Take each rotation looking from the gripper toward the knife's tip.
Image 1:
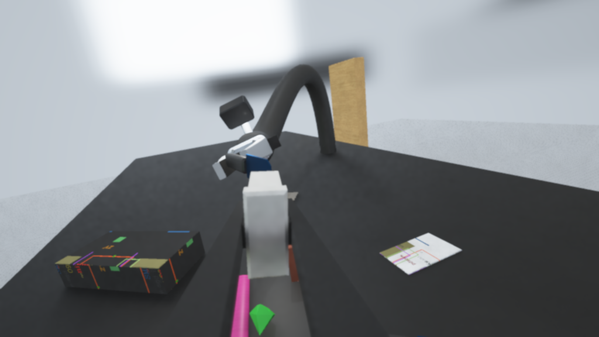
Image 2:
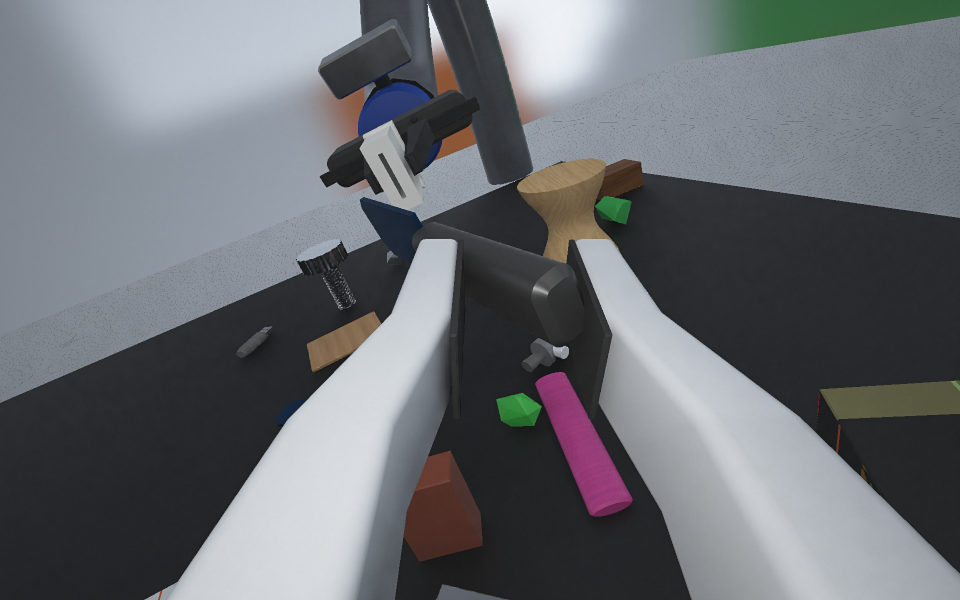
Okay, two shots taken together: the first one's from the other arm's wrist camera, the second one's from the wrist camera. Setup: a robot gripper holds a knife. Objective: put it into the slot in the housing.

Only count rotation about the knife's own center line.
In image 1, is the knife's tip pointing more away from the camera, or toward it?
Toward
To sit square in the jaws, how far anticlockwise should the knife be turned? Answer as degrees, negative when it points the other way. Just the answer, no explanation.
-28
